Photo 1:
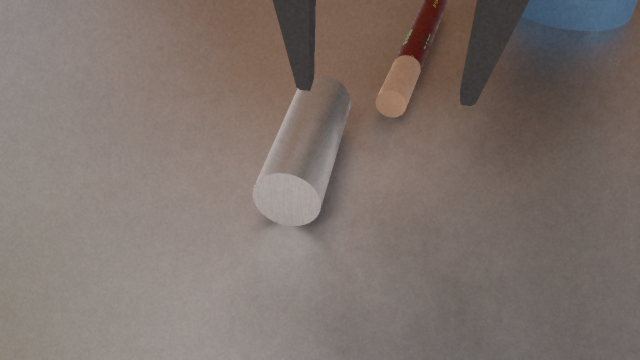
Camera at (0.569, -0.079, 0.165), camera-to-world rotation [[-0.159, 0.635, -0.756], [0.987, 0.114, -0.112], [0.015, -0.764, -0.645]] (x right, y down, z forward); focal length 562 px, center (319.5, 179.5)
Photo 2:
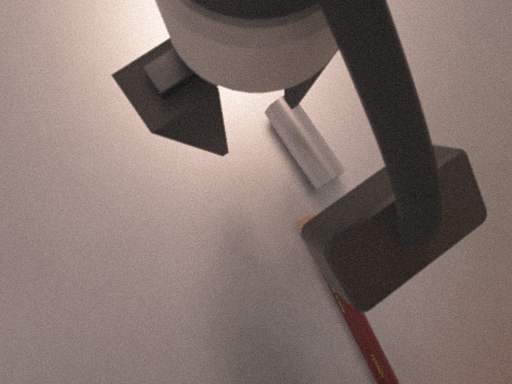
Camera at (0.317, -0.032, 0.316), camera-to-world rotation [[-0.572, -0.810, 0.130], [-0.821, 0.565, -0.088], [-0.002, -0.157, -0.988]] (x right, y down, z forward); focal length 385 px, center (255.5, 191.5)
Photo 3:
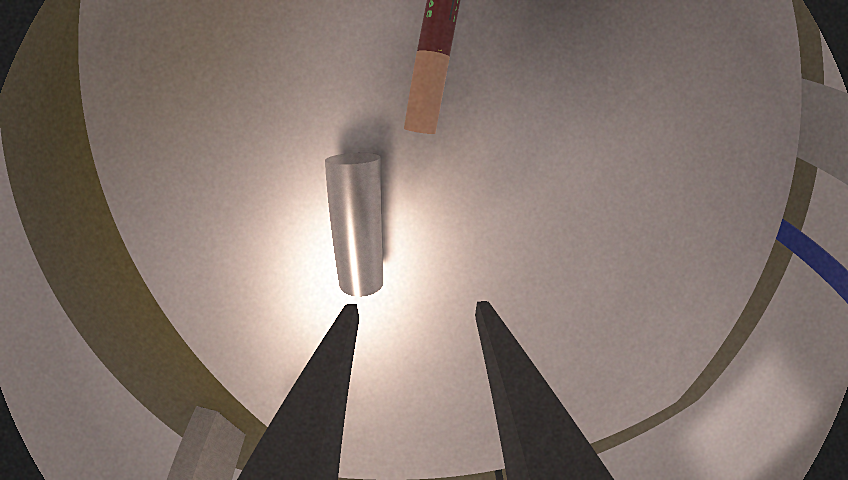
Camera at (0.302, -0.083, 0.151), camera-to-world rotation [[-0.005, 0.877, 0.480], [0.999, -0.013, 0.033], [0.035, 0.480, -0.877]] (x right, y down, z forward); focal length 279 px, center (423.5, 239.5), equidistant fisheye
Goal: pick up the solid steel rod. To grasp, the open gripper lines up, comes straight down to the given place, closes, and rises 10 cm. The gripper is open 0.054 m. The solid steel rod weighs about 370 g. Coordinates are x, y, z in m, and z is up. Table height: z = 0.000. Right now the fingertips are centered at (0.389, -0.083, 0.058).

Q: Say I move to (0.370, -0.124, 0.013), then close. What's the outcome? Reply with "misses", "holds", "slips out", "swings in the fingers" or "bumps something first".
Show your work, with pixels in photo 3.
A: Open fingertips: (297, 230) and (388, 227)
Their height above the table: 0.013 m
Way in: clear.
The fingers overlap it by 0.015 m from their tips.
Width at the pads: 0.027 m
Once gripped, the pads press on it head-on.
Weight: about 370 g
Center of mass: (356, 226), 0.001 m horizontally from the middle of where it's gripped
The pads can hold that.
Answer: holds
